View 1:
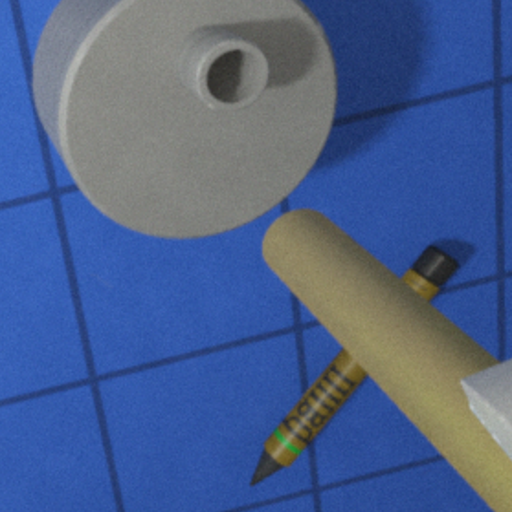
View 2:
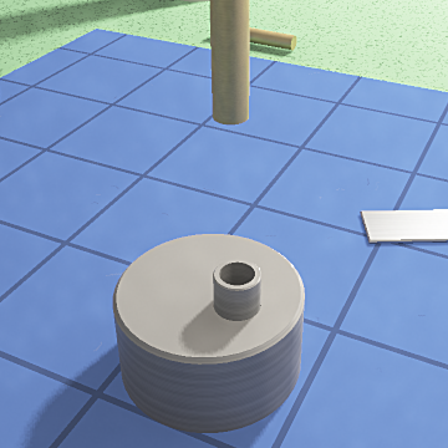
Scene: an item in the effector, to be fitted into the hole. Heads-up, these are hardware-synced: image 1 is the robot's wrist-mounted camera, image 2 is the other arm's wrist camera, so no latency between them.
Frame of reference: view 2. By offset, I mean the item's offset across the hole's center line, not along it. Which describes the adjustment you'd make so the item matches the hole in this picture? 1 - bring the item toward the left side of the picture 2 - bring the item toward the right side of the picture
2
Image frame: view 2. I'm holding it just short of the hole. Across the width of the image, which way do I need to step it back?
To the right.
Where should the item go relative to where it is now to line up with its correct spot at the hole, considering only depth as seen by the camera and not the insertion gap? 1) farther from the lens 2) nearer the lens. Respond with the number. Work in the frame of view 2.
2
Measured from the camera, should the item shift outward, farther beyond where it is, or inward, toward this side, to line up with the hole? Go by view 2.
Inward
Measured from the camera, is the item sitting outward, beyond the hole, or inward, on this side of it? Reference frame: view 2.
Outward
